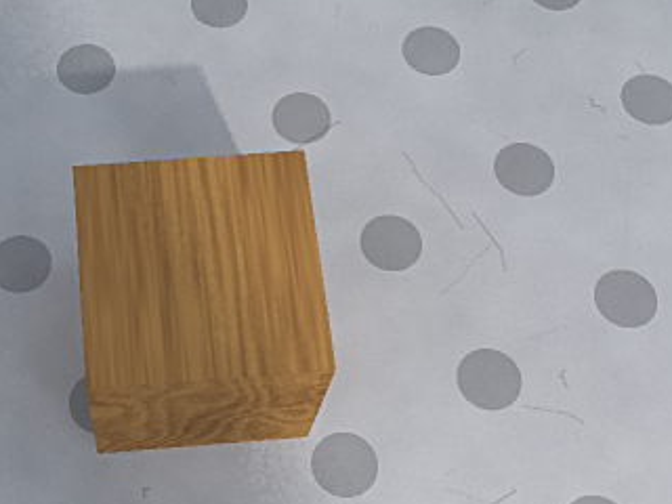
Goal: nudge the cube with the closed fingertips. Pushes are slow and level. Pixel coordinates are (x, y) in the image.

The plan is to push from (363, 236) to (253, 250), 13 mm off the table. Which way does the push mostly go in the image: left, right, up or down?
left

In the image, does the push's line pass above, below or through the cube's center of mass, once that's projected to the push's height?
Above it

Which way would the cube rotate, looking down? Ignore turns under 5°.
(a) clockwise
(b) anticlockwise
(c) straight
b
